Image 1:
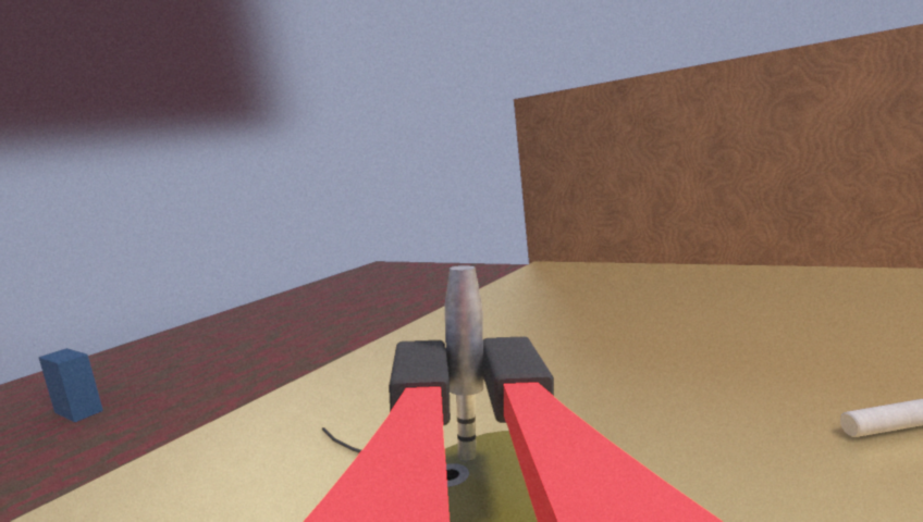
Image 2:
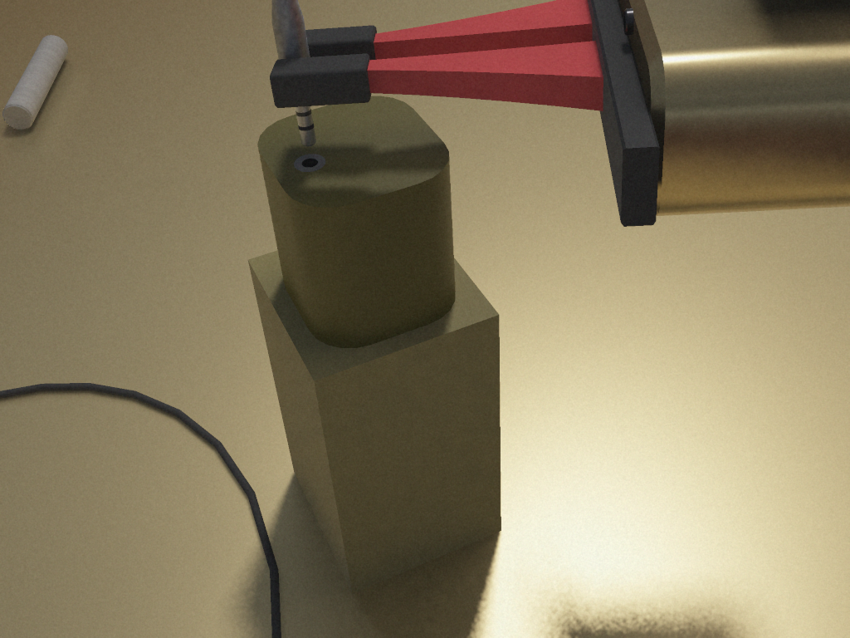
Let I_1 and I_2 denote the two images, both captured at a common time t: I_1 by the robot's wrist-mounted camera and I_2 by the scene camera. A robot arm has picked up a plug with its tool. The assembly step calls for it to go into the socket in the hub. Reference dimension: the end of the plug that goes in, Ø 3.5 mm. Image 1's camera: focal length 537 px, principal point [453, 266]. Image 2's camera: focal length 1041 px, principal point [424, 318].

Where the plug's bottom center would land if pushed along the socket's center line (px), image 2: [310, 154]
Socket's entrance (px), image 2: [309, 163]
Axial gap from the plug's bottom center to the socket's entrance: 2.8 mm
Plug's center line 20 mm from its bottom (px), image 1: [464, 357]
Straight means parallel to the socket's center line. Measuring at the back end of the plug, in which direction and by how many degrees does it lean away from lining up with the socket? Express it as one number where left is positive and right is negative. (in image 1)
-5°
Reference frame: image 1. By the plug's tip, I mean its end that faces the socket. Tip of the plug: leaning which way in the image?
Left
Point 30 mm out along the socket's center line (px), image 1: [429, 324]
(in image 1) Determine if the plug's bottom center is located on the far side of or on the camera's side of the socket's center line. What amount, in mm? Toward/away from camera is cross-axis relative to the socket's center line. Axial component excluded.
0.2 mm to the far side
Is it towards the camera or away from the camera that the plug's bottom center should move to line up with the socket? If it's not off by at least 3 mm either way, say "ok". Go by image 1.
ok
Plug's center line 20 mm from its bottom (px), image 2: [295, 62]
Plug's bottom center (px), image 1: [467, 458]
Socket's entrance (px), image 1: [449, 474]
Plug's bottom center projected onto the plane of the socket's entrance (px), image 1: [468, 471]
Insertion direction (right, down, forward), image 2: [0.05, 0.74, 0.67]
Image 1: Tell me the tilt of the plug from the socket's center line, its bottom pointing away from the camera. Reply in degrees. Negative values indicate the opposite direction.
-2
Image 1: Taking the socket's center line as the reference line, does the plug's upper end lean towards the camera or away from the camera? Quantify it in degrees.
2 degrees away
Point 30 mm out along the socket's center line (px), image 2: [291, 43]
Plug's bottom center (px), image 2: [309, 143]
